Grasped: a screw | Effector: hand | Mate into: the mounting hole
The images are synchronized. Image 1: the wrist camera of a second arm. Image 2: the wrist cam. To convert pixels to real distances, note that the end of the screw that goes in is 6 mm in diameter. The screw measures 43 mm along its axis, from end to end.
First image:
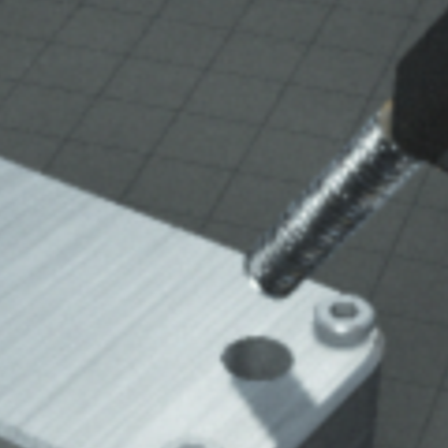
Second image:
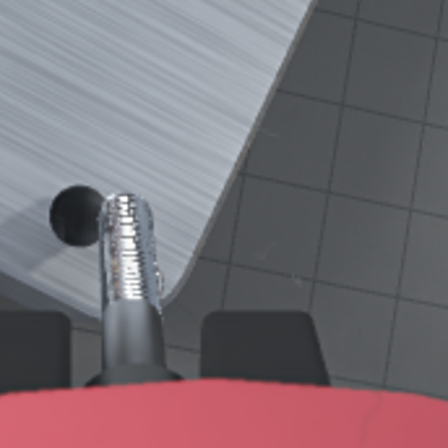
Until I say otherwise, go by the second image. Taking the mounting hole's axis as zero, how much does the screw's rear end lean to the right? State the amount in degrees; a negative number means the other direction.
-10

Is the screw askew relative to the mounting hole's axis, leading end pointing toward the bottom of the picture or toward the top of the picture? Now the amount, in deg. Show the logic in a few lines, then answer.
Leading end at [125, 214]
30 mm back along its center line: [134, 366]
If it were straight, that would be at [204, 192]
The difference has a component of 173.4 px toward the bottom of the picture
At about 11.2 px/mm, that's 173.4 / 11.2 = 15.5 mm
Its rear end leans asin(15.5 / 30) = 31° that way, so its leading end points toward the top of the picture
=> 31 deg up

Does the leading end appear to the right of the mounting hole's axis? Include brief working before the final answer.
Leading end at [125, 214], mounting hole at [79, 216]
Gap along the axis ≈ 7.3 mm
Pushed straight in, it lands at [110, 219]
Its miss has a component of 30.6 px to the right
Scale that way ≈ 8.53 px/mm
Offset = 30.6 / 8.53 = 3.6 mm
=> yes

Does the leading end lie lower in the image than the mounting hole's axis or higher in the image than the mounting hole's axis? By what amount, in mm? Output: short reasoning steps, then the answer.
Leading end at [125, 214], mounting hole at [79, 216]
Gap along the axis ≈ 7.3 mm
Pushed straight in, it lands at [110, 219]
Its miss has a component of 2.6 px toward the bottom of the picture
Scale that way ≈ 8.76 px/mm
Offset = 2.6 / 8.76 = 0.3 mm
=> 0.3 mm lower

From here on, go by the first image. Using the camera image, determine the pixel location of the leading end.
[267, 275]

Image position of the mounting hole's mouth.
[257, 358]

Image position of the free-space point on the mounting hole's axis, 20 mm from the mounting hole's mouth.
[265, 180]

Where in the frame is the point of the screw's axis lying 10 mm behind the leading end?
[325, 215]

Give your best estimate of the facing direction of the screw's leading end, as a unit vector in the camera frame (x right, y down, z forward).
[-0.48, 0.42, 0.77]

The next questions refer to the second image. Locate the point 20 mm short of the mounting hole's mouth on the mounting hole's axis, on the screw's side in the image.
[120, 202]

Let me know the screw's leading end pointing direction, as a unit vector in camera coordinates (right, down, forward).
[0.00, -0.44, 0.90]

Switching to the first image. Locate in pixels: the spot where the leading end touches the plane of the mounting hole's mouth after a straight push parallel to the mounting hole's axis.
[264, 336]
